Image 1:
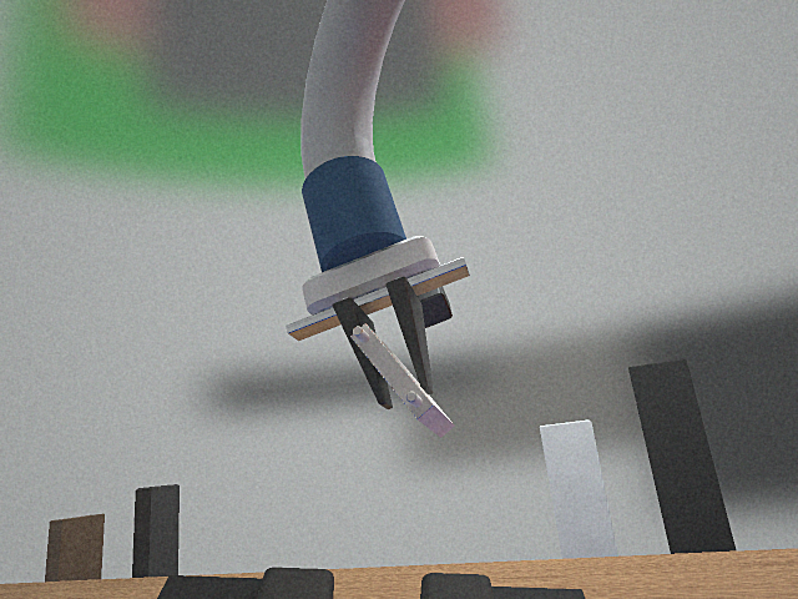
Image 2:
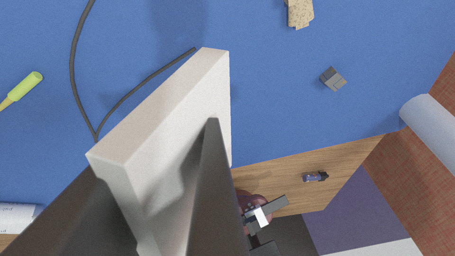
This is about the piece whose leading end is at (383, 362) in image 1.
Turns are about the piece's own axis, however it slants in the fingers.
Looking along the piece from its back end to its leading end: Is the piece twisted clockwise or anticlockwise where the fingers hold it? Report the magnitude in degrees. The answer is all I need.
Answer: Clockwise, 22°
